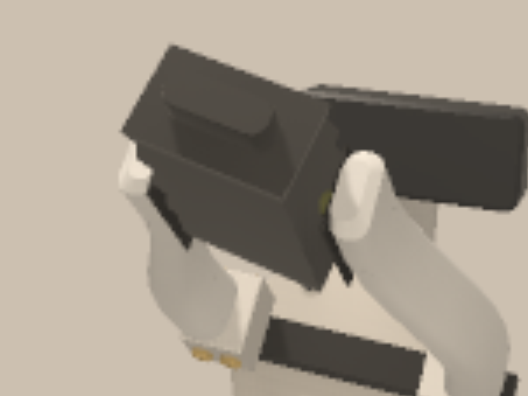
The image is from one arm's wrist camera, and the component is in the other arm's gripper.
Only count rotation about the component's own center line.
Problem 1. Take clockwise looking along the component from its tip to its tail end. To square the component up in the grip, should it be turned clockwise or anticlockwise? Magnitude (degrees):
10.0° anticlockwise
